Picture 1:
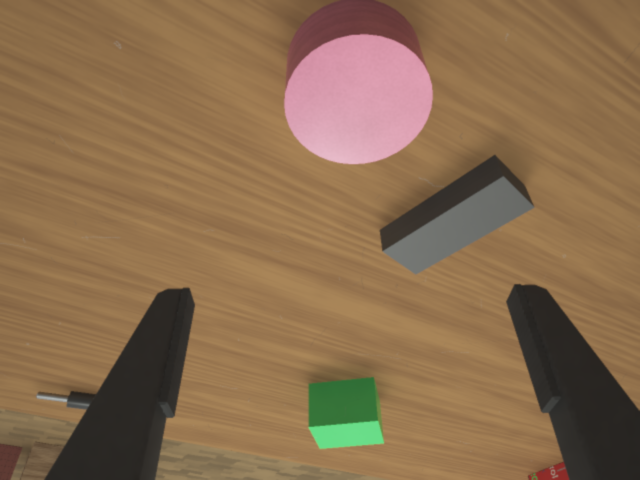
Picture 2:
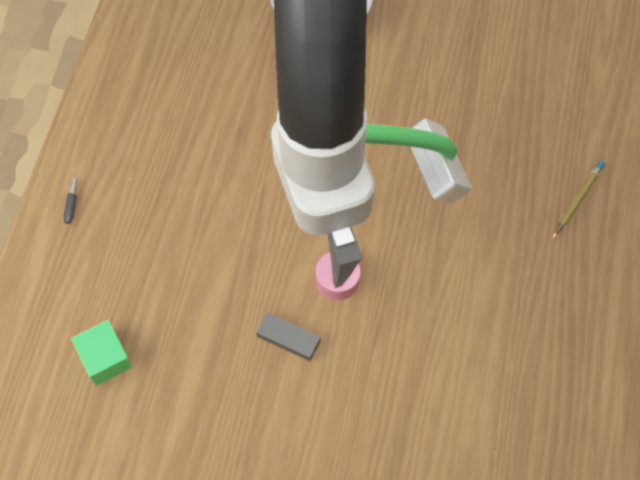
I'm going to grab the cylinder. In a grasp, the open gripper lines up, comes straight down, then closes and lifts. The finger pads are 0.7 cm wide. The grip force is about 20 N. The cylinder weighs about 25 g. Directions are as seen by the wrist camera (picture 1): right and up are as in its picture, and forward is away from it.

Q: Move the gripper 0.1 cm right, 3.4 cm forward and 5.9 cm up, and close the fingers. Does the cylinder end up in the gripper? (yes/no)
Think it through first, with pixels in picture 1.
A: Open fingertips: (226, 77) and (468, 75)
Their height above the table: 0.8 cm
Way in: clear.
The fingers overlap it by 1.3 cm from their tips.
Width at the pads: 4.0 cm
Once gripped, the pads press on it head-on.
Weight: about 25 g
Center of mass: (355, 85), 0.2 cm horizontally from the middle of where it's gripped
The pads can hold that.
Answer: yes

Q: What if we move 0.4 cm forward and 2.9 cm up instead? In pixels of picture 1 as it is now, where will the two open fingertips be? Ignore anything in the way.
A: (196, 164) and (503, 161)

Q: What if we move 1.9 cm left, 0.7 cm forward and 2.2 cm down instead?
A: (121, 385) and (419, 381)

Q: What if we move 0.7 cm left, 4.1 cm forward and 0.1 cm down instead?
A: (204, 283) and (435, 281)

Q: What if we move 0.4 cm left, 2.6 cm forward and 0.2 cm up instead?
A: (202, 275) and (458, 273)

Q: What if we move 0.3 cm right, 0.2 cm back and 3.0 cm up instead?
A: (203, 158) and (527, 156)

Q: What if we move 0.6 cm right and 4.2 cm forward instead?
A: (248, 280) and (478, 277)

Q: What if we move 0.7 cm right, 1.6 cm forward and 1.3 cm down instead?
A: (237, 339) and (513, 336)
